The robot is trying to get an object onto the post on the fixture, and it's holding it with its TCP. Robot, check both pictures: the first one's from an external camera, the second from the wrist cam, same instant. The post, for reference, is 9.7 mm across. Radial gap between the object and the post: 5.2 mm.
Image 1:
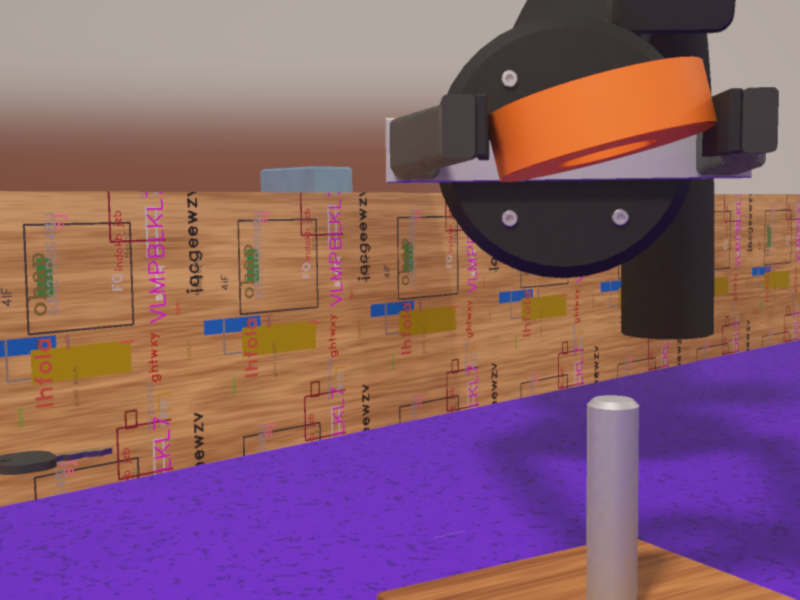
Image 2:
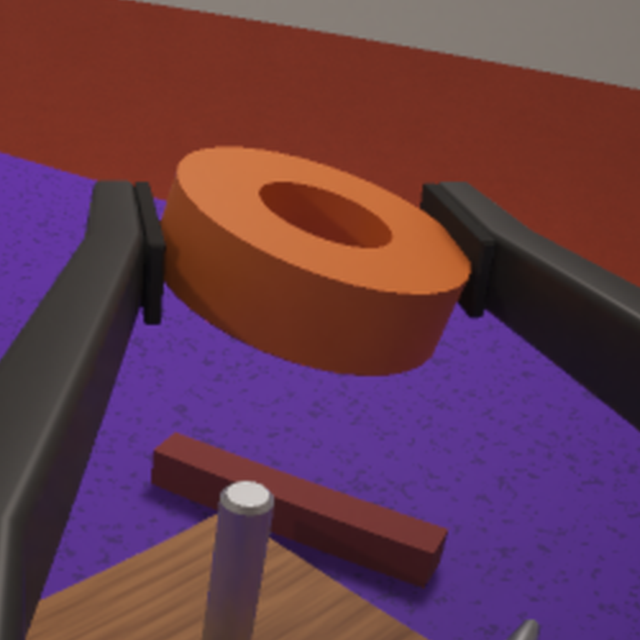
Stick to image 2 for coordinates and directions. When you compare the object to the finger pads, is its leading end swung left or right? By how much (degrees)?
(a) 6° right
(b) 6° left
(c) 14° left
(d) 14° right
c
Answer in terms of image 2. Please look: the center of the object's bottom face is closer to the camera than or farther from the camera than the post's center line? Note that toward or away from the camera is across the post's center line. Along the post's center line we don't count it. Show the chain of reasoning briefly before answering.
Image 2: leading end at x=296, y=291, post at x=248, y=493
Image 1: leading end at x=606, y=154, post at x=612, y=399
Let g be the gap along the axis, d the offset away from image 2's camera, and s the offset to the right in image 2
s ≈ 3.6 mm
In image 2 it looks 29.7 mm out along the axis: 0.81 g + 0.59 d - 0.01 s = 29.7
In image 1 it looks 49.1 mm out along the axis: 0.98 g - 0.18 d + 0.03 s = 49.1
Solving: g = 47.3 mm, d = -14.6 mm
Answer: Closer
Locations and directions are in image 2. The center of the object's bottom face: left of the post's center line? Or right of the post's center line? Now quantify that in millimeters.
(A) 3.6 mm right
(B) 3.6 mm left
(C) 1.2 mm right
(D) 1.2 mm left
A
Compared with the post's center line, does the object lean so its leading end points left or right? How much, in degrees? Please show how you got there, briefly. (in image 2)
Leading end at x=296, y=291
10 mm back along its center line: x=319, y=230
If it were straight, that would be at x=303, y=227
The difference has a component of 16.9 px right
At about 7.02 px/mm, that's 16.9 / 7.02 = 2.4 mm
Its rear end leans asin(2.4 / 10) = 14° that way, so its leading end points left
Answer: 14° left
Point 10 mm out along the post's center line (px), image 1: x=613, y=347
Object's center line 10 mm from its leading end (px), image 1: x=594, y=105
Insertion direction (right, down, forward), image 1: [0.01, 1.00, 0.09]
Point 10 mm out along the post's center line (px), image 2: x=254, y=447
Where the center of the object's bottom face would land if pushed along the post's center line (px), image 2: x=261, y=545
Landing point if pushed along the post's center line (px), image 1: x=605, y=385
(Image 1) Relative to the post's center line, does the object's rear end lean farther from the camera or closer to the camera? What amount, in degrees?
2° farther
